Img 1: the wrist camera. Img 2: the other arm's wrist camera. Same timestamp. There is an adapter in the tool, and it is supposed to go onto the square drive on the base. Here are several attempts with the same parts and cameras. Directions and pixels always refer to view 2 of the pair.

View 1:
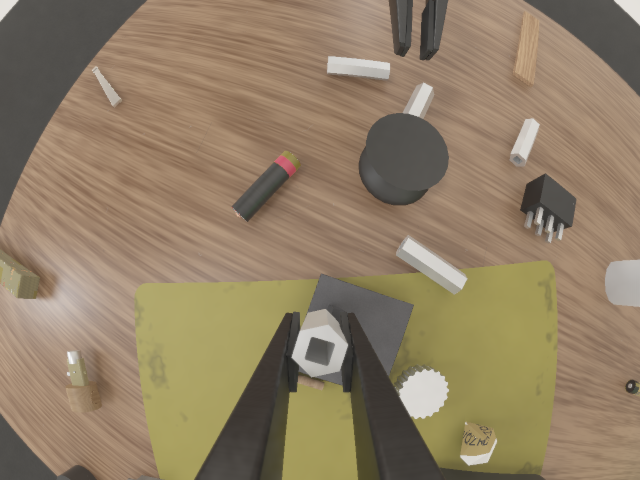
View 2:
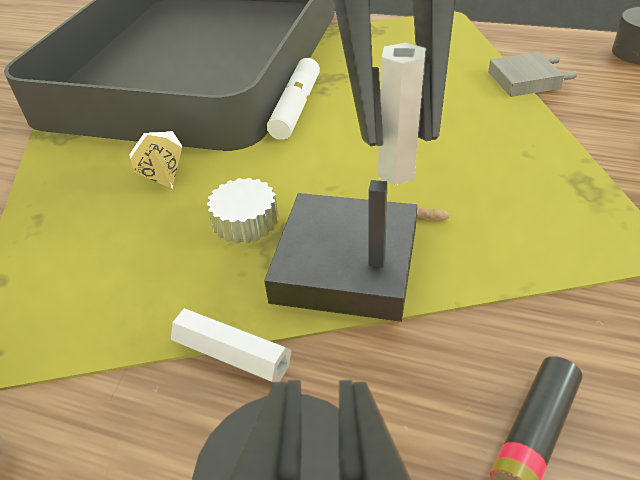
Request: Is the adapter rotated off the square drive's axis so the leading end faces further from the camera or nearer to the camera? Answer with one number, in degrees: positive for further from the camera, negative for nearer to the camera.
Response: -2.0
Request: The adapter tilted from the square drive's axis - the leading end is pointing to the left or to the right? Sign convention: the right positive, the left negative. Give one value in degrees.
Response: -0.9
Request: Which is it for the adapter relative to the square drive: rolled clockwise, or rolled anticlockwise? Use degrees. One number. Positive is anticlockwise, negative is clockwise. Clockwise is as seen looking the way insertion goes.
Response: 2.5
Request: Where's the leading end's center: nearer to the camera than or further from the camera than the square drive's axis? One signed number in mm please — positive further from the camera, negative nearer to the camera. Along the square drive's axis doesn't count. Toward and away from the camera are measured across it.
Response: 5.1
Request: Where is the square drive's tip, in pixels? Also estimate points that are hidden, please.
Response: [378, 185]

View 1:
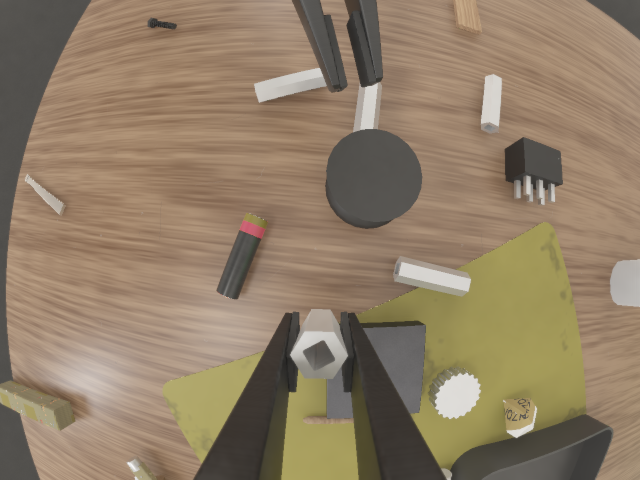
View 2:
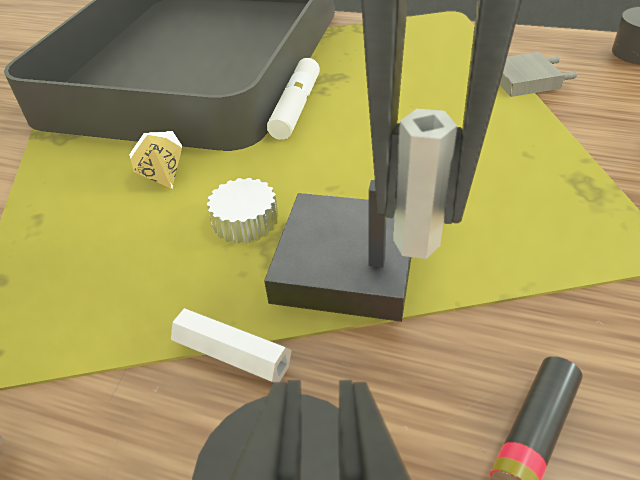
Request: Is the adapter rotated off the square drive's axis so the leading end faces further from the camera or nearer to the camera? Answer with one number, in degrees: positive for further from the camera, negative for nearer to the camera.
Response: 1.4
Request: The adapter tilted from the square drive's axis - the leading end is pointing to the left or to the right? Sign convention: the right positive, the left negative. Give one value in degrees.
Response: -0.6
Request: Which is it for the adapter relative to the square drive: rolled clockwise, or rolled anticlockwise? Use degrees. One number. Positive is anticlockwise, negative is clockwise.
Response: 29.4
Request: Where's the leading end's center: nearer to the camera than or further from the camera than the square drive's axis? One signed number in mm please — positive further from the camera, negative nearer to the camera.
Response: -30.2
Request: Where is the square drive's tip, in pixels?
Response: [378, 185]
